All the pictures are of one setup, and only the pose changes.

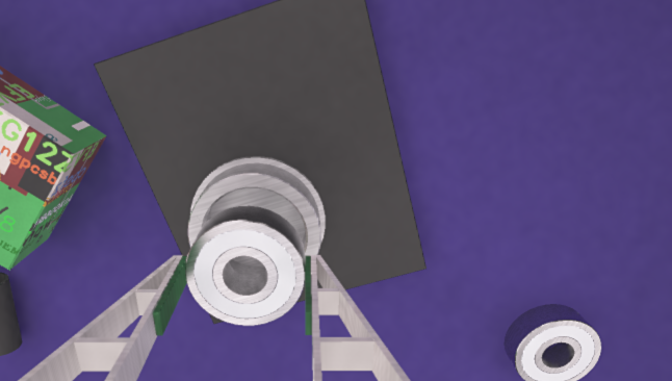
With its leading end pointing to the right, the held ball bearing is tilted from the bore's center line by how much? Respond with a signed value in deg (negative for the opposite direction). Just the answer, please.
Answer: 0

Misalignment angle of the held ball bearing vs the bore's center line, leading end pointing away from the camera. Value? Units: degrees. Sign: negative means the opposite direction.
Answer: 0

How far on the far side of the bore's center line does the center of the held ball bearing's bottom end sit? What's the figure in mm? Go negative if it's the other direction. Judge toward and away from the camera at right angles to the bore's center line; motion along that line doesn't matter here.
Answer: 0.1

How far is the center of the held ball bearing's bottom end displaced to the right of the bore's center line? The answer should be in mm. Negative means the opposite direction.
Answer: 0.0

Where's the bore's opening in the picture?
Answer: [254, 237]

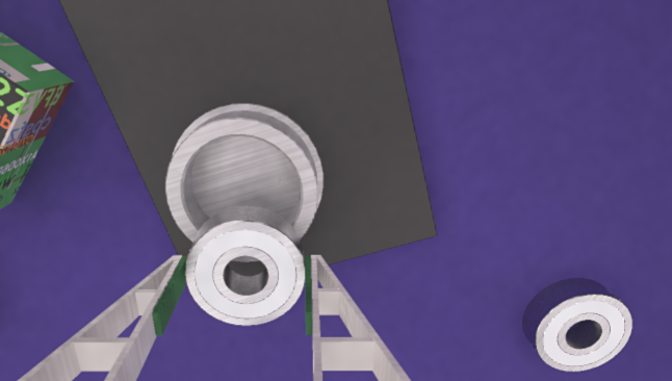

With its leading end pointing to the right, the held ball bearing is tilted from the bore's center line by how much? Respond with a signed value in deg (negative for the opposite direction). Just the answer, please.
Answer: -3

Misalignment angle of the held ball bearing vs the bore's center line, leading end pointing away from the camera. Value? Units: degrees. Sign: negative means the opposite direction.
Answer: 1

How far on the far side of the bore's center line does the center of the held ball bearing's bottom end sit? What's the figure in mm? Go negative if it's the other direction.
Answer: 20.0

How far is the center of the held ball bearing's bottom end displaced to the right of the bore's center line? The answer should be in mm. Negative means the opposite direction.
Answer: 7.7

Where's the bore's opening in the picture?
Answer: [241, 195]
